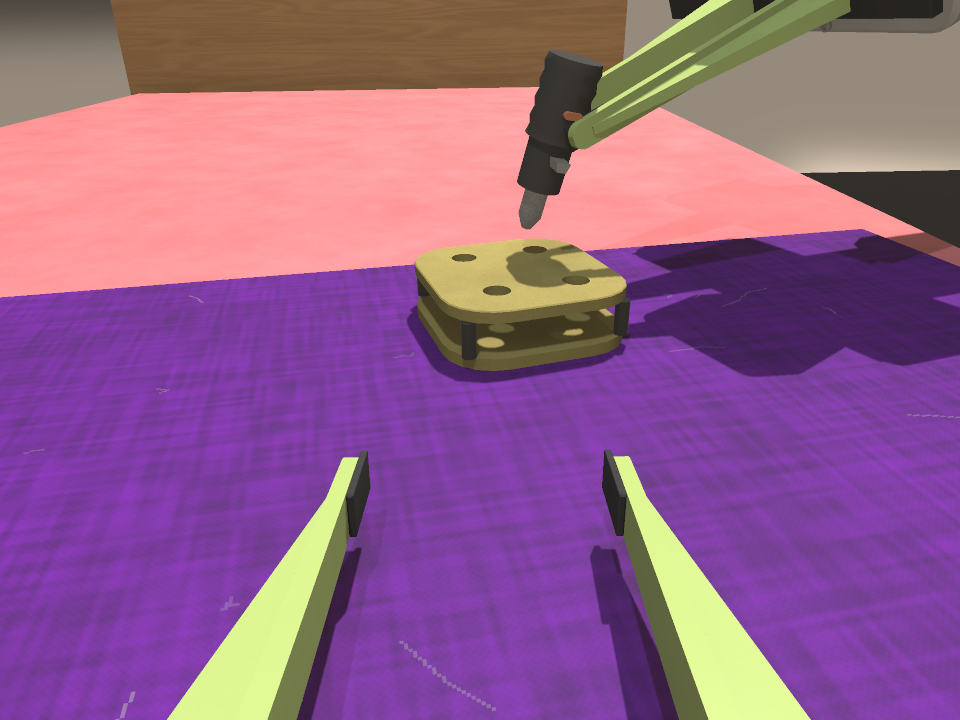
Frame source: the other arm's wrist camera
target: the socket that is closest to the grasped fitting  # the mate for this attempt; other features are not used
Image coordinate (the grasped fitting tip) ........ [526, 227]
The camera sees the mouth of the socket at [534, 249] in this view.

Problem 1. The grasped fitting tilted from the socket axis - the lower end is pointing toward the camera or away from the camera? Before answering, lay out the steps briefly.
If it were straight, the grasped fitting would be seen about 74° from end-on
It's seen about 70° from end-on
Its tail end leans 74 - 70 = 4° toward the camera, so its lower end points away from the camera
Final answer: away

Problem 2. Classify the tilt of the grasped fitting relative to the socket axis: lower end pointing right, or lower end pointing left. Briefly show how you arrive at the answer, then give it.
Lower end at [526, 227]
50 mm back along its center line: [565, 94]
If it were straight, that would be at [528, 88]
The difference has a component of 36.9 px right
At about 2.88 px/mm, that's 36.9 / 2.88 = 12.8 mm
Its tail end leans asin(12.8 / 50) = 15° that way, so its lower end points left
Final answer: left

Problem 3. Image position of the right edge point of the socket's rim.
[547, 249]

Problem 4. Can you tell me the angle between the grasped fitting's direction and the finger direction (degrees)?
58 degrees

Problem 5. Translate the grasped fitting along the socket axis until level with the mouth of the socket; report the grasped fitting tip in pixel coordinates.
[525, 250]
